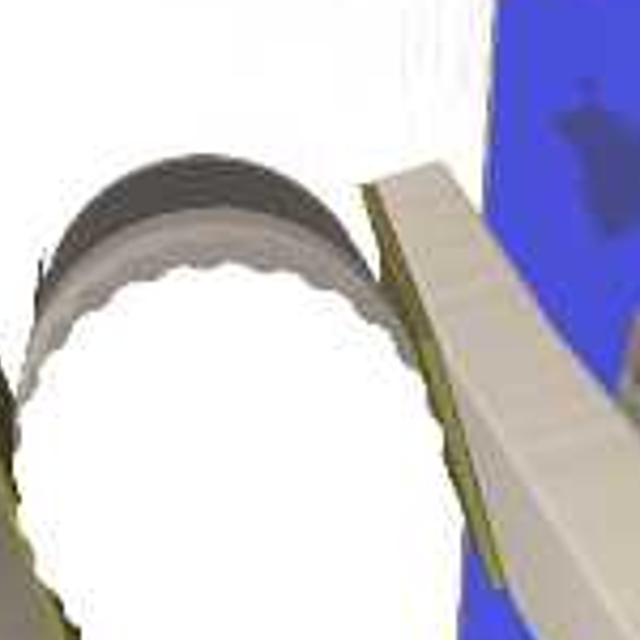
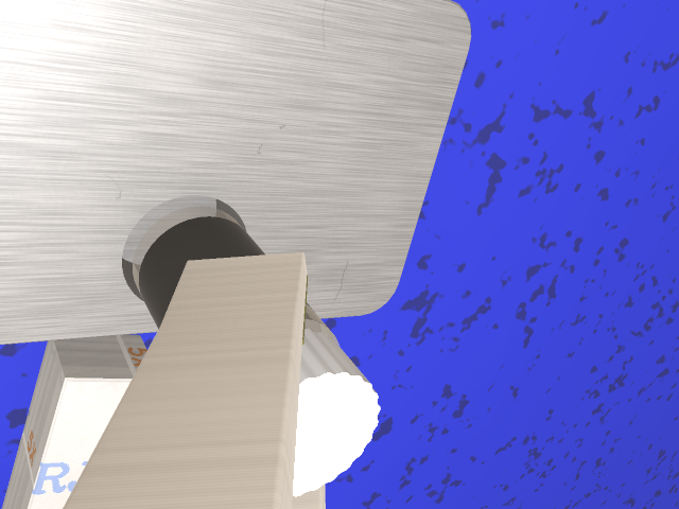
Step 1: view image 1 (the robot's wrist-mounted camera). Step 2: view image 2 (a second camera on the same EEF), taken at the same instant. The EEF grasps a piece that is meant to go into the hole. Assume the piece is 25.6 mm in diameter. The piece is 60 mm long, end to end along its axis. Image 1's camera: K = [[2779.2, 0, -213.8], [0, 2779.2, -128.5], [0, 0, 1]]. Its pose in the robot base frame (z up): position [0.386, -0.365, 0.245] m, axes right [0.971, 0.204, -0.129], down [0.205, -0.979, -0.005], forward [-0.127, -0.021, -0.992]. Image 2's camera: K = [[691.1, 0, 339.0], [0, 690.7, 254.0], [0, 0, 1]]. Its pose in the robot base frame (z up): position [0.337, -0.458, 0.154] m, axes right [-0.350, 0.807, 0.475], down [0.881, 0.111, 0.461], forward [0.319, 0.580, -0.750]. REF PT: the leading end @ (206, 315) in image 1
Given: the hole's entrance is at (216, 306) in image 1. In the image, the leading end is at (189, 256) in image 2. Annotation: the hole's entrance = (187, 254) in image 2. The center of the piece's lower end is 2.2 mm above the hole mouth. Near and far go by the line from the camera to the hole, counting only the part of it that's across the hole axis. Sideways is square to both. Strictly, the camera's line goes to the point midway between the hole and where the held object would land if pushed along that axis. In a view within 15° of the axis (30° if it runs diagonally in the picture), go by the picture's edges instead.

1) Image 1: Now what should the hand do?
It's lined up and straight, so guide it straight in.
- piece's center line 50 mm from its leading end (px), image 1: (223, 442)
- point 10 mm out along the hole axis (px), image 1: (220, 326)
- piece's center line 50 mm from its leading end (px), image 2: (284, 396)
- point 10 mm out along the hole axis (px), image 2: (202, 276)
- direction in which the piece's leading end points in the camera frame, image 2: [-0.48, -0.46, 0.75]
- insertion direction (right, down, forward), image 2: [-0.48, -0.46, 0.75]
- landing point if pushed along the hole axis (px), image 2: (186, 251)
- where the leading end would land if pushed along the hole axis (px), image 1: (205, 311)

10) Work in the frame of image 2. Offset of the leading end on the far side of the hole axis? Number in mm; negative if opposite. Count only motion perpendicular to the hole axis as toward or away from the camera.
-1.0

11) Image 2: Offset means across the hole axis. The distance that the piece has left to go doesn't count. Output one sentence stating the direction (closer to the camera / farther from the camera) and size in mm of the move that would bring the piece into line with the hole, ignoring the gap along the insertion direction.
Move it 1.0 mm farther from the camera.
